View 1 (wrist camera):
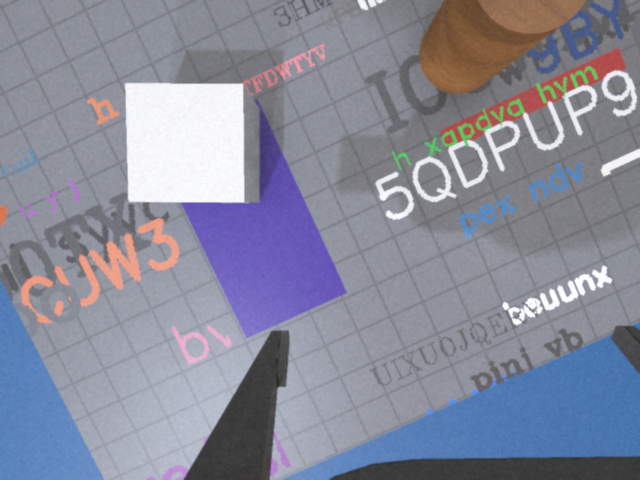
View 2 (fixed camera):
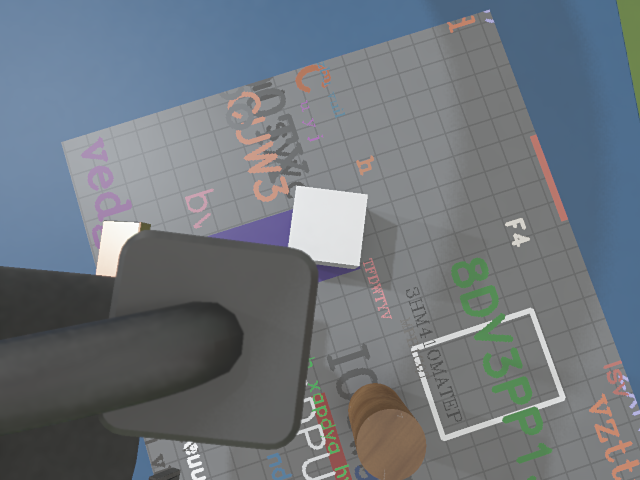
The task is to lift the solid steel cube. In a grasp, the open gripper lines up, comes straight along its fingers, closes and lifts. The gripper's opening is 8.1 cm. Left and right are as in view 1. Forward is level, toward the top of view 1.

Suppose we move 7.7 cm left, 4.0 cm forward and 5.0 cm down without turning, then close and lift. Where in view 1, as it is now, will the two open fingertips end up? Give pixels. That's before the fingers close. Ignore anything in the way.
(83, 185) and (311, 181)

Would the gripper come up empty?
No
